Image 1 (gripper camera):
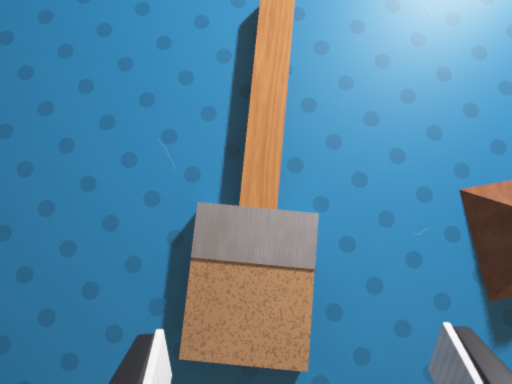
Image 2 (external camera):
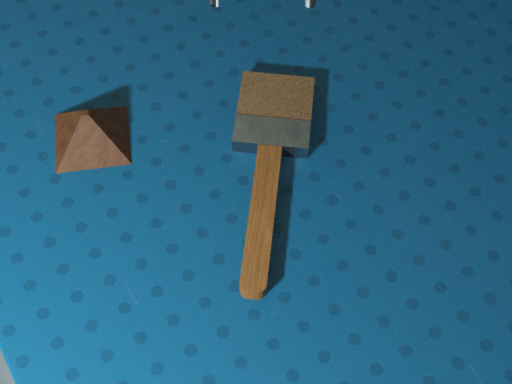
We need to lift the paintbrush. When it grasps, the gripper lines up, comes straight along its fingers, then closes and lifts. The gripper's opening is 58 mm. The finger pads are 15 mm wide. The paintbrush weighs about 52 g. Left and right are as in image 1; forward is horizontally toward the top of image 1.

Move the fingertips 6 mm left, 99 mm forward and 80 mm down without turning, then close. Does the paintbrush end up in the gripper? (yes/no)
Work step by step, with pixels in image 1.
Open fingertips: (201, 84) and (327, 82)
Their height above the table: 28 mm
Way in: clear.
Between the pads: nothing. They close 15 mm short of it.
Answer: no

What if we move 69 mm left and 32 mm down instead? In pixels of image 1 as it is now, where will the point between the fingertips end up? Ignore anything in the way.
(57, 326)

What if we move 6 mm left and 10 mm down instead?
(272, 340)
